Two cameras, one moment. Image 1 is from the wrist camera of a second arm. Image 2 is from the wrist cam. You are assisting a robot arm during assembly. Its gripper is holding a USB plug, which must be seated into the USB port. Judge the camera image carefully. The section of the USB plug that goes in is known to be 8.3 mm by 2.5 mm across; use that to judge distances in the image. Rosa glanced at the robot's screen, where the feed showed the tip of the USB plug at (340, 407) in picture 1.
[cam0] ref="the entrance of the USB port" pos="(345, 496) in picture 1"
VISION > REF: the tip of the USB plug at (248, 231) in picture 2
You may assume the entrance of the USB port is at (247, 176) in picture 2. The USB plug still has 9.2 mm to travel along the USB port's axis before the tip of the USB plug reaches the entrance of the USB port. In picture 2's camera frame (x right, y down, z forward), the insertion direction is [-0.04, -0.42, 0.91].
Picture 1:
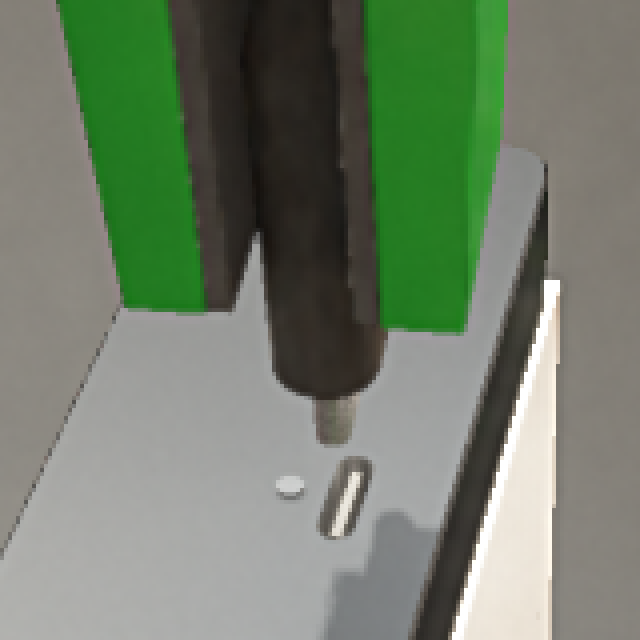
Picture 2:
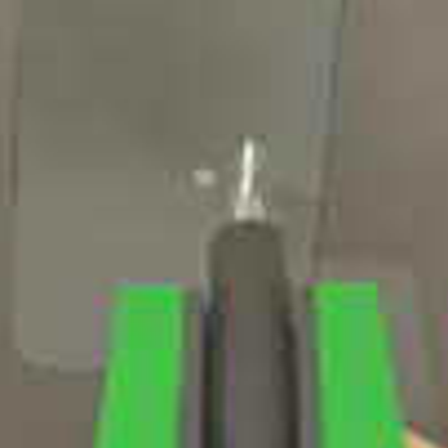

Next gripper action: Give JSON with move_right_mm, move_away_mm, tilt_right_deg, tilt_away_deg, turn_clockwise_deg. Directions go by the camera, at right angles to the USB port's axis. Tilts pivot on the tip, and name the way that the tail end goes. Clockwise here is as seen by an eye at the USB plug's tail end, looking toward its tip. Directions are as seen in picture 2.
{"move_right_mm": 0.0, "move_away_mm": 0.0, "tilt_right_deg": 0, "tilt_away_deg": -1, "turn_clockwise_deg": 5}
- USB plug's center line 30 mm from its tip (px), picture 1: (315, 65)
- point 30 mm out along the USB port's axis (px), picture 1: (325, 178)
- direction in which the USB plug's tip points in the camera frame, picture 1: [-0.03, 0.70, 0.71]
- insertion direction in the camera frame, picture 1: [-0.04, 0.71, 0.70]
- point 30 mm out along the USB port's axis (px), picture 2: (251, 377)
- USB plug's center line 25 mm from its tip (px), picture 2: (251, 414)
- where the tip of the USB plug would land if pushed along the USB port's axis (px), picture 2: (247, 176)
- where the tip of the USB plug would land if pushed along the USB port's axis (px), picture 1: (346, 496)
